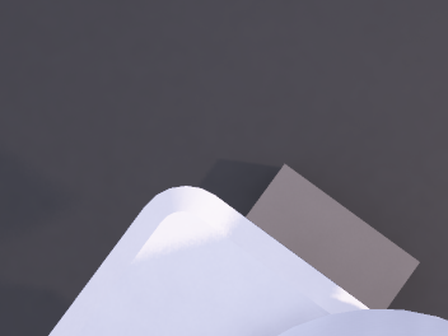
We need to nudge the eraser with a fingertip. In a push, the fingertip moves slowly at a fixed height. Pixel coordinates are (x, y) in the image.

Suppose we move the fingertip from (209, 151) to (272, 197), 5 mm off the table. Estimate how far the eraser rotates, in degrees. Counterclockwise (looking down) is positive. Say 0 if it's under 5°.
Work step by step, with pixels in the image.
In the image, it goes mostly right.
The center of mass is at (330, 239).
The push's line passes through the center of mass.
Pushing right, through the center of mass, slides it with almost no turn.
Answer: 0
